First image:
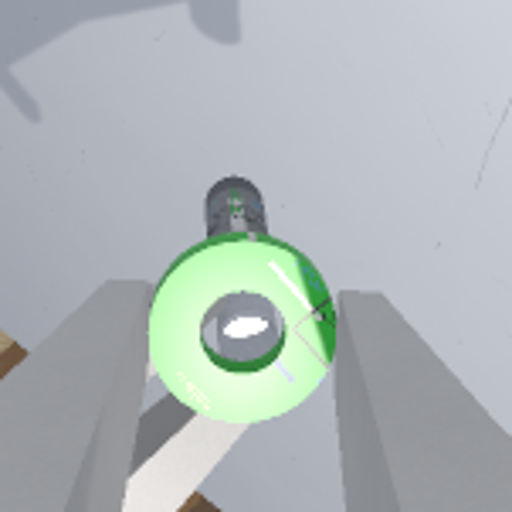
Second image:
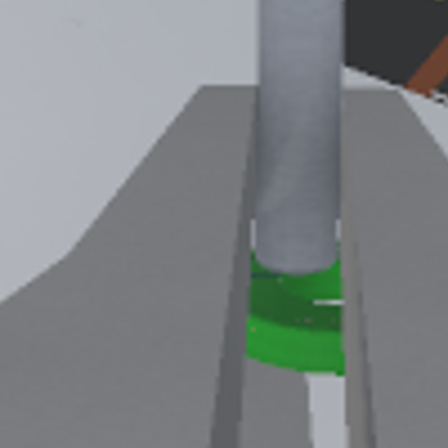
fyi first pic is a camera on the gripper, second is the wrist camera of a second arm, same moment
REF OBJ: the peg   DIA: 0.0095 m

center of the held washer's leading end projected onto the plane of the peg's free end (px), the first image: (241, 313)
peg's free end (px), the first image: (248, 342)
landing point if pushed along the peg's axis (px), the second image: (334, 254)
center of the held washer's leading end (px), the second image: (334, 281)
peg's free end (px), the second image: (296, 260)
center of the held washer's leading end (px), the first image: (241, 320)

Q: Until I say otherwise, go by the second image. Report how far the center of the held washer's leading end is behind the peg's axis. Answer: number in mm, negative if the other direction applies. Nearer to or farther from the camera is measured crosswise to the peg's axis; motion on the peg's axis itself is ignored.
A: 2.2
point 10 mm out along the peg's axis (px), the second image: (294, 346)
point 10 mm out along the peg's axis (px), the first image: (251, 368)

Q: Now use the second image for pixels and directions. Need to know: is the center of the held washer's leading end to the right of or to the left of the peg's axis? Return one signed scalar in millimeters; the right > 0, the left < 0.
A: 4.4

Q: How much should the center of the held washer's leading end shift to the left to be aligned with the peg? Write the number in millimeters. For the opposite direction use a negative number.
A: 4.4
